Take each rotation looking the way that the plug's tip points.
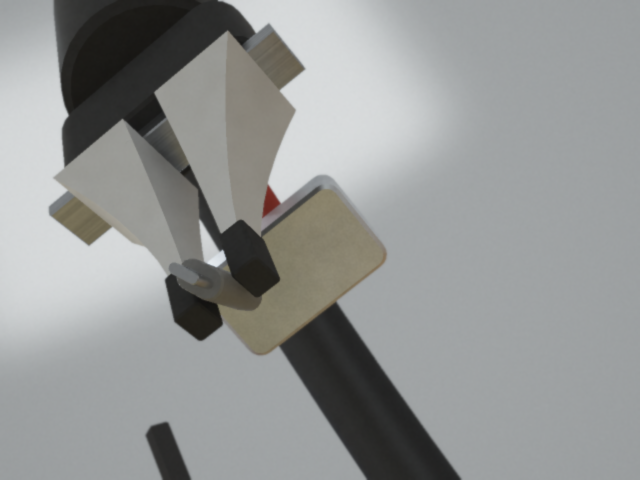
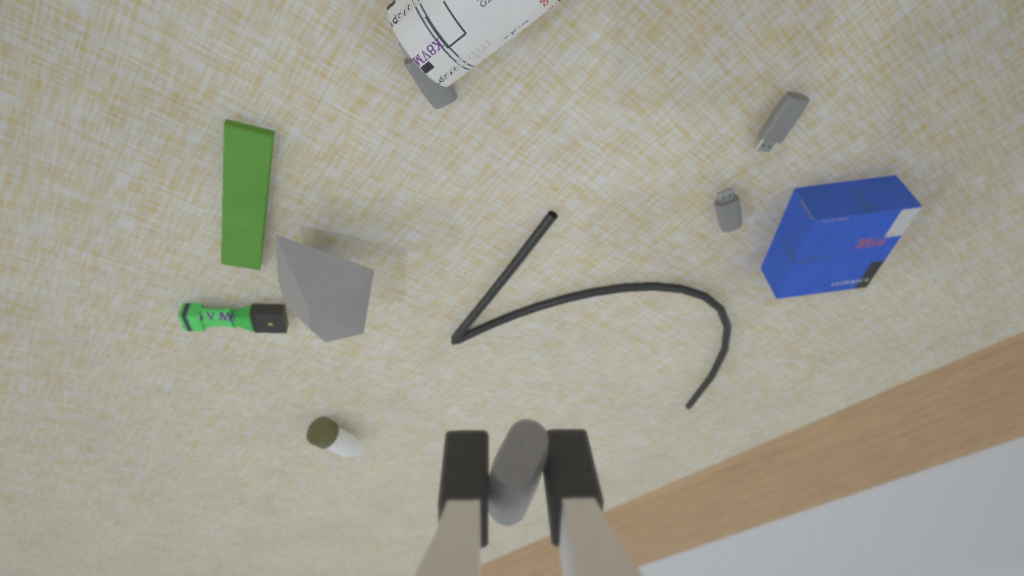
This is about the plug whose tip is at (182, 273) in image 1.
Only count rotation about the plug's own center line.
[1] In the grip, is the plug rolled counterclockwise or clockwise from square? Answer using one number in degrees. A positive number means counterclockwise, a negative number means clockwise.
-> -27.9
